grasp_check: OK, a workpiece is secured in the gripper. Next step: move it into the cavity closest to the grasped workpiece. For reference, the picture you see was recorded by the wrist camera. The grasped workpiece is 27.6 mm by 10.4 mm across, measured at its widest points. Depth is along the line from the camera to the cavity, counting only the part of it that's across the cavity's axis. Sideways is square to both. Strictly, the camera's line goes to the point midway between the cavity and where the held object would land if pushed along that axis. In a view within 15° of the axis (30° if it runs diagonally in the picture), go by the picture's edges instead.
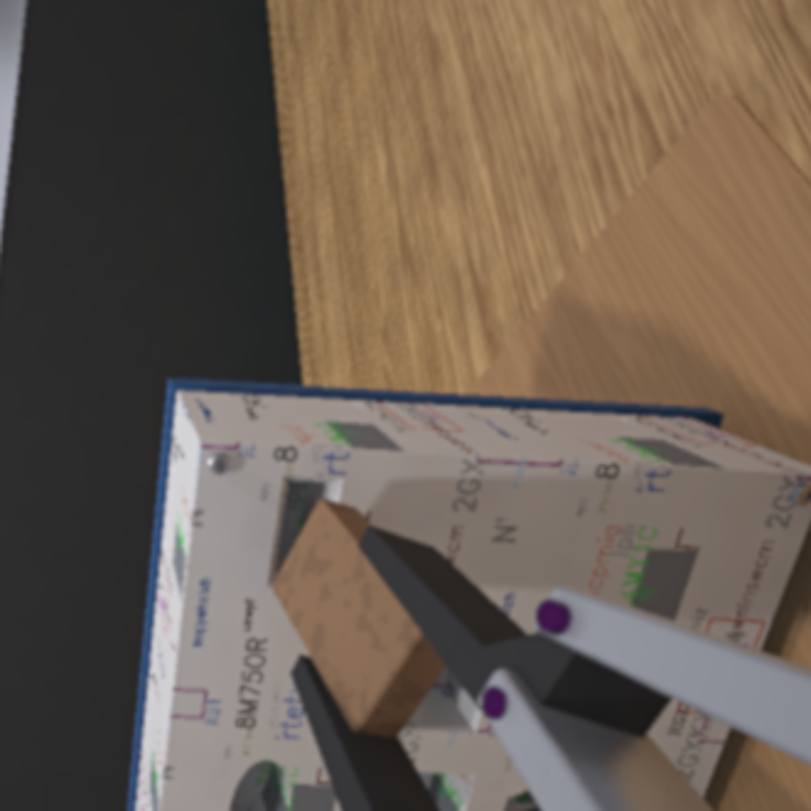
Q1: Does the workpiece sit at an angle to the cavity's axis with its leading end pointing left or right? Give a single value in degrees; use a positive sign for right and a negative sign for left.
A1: -3
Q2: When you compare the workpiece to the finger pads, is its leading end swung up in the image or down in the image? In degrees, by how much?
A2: 4° up
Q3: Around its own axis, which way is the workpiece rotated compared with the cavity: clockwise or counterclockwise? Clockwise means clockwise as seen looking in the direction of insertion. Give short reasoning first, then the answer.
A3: Across its leading end, its midline runs from (288, 588) to (336, 503)
Matched to the cavity, that would run from (302, 589) to (322, 501)
So it's rolled about 17° clockwise
Final answer: Clockwise
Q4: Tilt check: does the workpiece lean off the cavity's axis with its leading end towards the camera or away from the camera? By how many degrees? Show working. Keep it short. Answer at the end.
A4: If it were straight, the workpiece would be seen about 33° from end-on
It's seen about 43° from end-on
Its tail end leans 43 - 33 = 10° away from the camera, so its leading end points towards the camera
Final answer: 10° towards
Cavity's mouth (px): (304, 534)
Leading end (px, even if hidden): (312, 546)
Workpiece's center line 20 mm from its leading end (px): (348, 598)
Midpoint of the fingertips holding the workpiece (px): (360, 612)
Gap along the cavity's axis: 6.2 mm
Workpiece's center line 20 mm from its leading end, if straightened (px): (339, 590)
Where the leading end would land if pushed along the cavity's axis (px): (304, 535)
